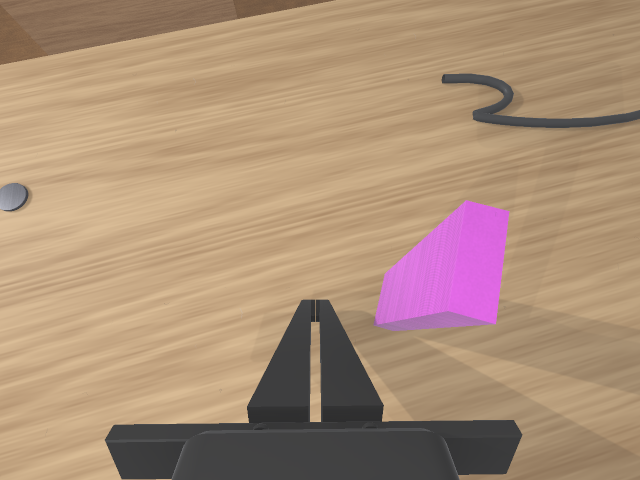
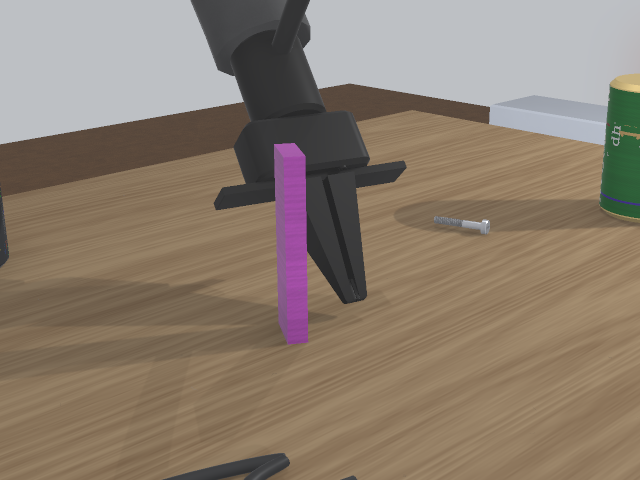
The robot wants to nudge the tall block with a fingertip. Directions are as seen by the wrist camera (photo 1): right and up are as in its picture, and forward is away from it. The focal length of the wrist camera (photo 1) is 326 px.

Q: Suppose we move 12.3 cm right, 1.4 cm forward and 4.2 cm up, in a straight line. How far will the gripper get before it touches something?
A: About 2.1 cm
